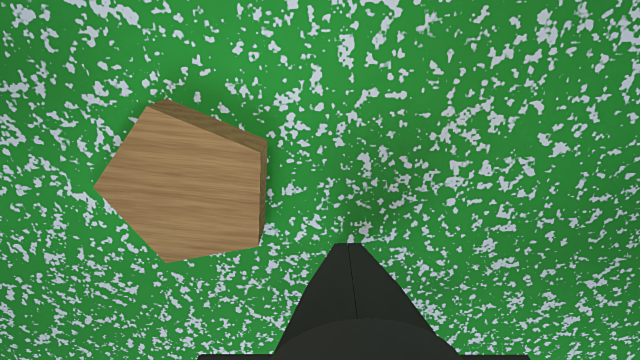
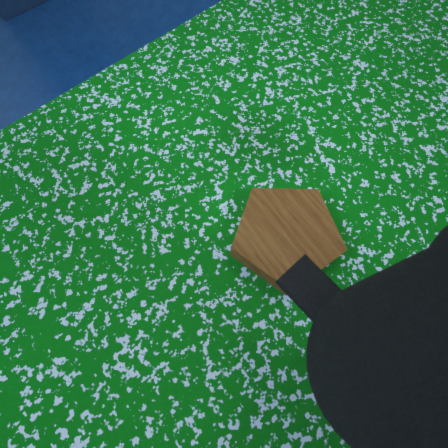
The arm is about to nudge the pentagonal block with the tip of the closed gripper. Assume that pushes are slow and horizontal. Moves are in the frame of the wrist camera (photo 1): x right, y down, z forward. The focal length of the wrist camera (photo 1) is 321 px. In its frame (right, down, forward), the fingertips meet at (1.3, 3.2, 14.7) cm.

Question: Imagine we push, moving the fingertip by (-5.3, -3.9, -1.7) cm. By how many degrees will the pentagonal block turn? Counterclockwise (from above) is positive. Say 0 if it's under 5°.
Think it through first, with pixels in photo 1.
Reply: The push goes from (347, 250) to (219, 163).
In photo 1, it goes mostly left.
The center of mass is at (193, 187).
The push's line passes above the center of mass.
Pushing left, above the center of mass, turns it counterclockwise.
Answer: 20

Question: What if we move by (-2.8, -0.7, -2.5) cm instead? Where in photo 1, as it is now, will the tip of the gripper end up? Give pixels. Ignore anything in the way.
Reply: (279, 245)
